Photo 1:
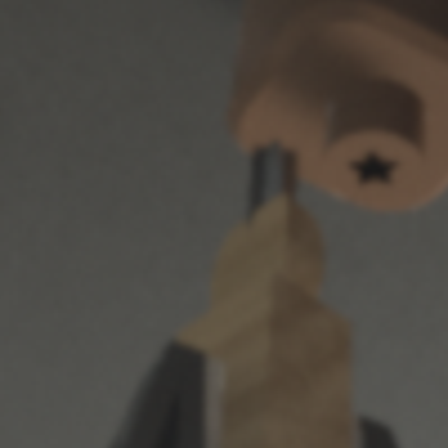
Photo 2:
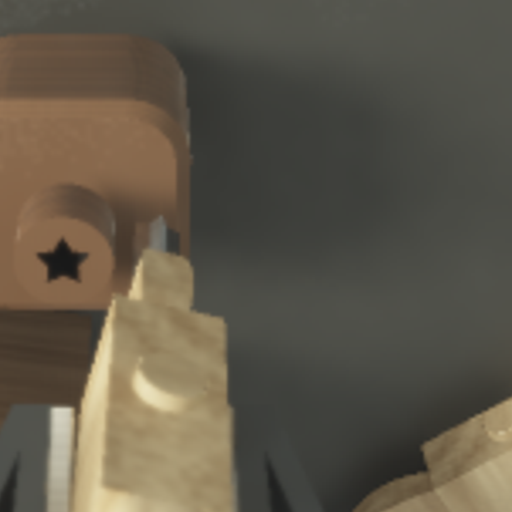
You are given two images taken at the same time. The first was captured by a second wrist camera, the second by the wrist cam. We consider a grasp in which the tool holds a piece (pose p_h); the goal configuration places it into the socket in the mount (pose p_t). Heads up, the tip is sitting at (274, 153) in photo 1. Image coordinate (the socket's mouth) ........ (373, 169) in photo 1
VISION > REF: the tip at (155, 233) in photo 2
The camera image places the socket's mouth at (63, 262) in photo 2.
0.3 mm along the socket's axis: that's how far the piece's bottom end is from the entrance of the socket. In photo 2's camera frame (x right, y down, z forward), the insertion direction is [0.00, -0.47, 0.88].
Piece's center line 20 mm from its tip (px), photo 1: (265, 300)
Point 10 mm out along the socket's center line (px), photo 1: (369, 241)
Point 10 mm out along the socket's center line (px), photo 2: (58, 309)
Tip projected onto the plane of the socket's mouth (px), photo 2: (155, 232)
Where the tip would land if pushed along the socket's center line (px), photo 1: (274, 151)
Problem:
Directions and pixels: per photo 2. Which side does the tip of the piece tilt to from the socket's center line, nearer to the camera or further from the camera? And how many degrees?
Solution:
3.1° nearer
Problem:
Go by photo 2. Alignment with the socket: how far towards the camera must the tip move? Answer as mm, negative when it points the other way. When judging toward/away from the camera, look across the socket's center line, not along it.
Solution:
-4.0
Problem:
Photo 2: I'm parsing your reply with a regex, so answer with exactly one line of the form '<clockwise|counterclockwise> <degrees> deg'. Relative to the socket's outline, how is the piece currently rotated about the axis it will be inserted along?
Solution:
clockwise 14.4 deg
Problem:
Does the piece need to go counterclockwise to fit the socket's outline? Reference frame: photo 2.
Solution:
Yes
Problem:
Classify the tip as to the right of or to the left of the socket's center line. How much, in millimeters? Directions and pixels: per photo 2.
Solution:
9.6 mm right
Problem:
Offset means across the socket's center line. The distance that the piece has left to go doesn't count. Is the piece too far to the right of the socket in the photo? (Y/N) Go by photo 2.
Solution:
Y
